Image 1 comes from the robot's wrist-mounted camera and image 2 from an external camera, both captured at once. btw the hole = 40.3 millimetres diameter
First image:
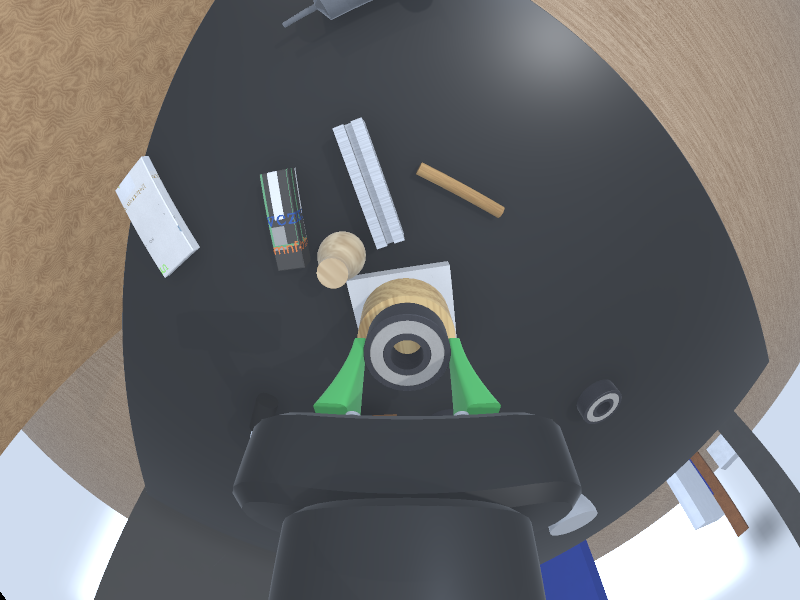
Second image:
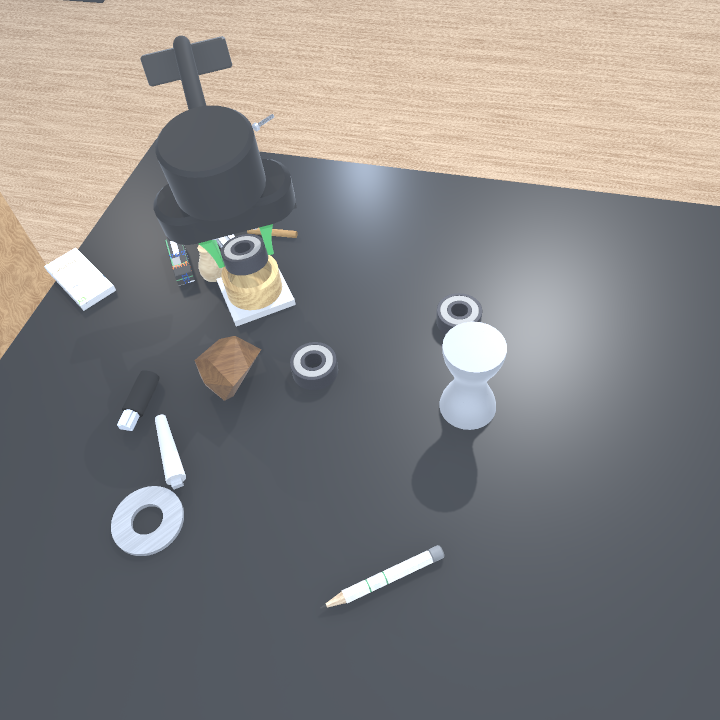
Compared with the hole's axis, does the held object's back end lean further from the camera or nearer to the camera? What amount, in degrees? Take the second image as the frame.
7 degrees further
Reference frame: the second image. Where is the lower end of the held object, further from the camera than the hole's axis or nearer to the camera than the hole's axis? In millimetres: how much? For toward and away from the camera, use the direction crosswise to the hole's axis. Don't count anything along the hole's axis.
5 mm further
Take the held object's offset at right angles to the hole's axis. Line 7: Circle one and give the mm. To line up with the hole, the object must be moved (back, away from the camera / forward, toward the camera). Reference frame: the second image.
Forward, toward the camera, 5 mm
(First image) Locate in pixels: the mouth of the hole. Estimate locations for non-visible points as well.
(406, 340)
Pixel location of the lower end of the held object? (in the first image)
(407, 340)
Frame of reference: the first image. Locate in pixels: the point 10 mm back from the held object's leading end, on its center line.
(407, 349)
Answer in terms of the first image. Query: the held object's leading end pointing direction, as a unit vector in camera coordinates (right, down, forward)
[0.00, -0.30, 0.95]
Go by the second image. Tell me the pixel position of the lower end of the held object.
(246, 261)
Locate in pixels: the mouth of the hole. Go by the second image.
(249, 271)
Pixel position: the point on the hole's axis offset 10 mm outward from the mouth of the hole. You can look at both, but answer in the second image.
(247, 263)
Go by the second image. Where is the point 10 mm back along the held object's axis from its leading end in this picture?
(244, 252)
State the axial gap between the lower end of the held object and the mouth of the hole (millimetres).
8
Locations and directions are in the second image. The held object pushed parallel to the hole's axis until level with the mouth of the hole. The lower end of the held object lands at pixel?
(248, 267)
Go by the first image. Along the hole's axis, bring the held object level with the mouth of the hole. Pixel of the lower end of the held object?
(406, 331)
